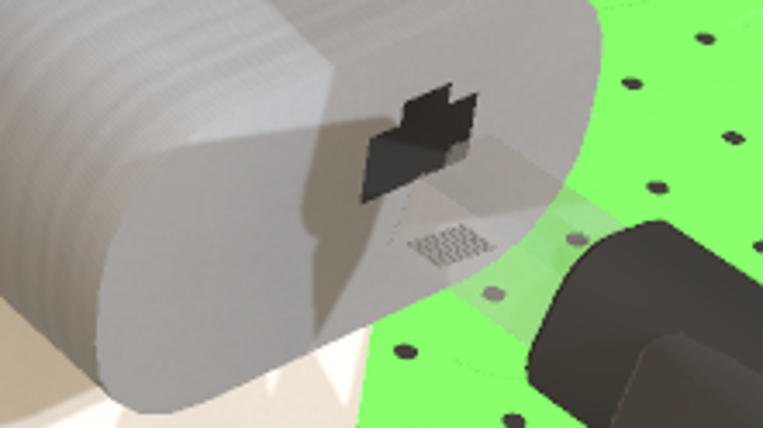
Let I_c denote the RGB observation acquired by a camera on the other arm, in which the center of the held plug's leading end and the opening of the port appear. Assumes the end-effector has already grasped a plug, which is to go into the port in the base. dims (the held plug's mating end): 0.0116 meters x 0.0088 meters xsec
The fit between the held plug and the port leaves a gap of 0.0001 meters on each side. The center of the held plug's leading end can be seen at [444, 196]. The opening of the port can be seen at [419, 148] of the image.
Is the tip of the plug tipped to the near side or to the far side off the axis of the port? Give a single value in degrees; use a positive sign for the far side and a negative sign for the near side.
-8

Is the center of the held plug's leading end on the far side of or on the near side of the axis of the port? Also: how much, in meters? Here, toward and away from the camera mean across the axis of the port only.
0.0044 m to the near side

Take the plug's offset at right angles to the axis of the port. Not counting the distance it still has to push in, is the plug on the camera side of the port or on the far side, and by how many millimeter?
On the camera side, 4.4 mm.

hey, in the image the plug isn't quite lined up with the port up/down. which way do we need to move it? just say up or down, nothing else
up

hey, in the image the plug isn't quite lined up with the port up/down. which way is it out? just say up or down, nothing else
down

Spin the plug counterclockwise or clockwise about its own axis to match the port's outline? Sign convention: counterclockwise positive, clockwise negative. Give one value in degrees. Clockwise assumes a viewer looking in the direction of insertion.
15

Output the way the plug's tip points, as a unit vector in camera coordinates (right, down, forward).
[-0.66, -0.55, 0.51]

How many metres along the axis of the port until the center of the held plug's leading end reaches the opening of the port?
0.0075 m

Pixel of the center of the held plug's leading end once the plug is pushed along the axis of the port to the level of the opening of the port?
[380, 148]

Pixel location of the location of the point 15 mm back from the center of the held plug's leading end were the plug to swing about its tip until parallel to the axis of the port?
[579, 297]

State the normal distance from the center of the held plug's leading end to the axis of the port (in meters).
0.0048
